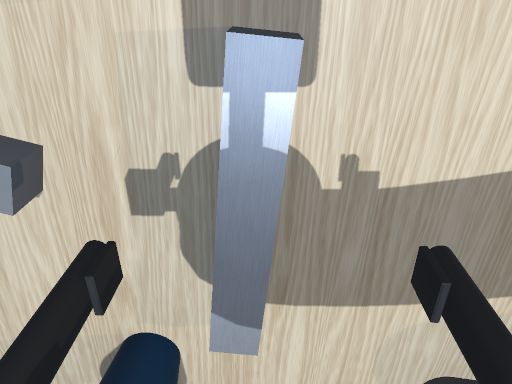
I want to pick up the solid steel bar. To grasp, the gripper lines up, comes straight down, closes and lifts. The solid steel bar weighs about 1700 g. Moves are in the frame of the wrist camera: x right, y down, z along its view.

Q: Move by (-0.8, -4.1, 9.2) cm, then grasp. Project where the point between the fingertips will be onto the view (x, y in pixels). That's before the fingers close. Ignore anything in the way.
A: (247, 155)

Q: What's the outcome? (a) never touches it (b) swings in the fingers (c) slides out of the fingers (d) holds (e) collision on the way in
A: b

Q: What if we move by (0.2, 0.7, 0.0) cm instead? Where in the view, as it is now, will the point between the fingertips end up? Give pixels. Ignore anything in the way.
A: (272, 283)

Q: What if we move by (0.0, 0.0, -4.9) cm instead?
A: (273, 317)

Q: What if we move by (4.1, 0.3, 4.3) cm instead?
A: (362, 250)

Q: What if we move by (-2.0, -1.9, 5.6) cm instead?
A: (218, 195)
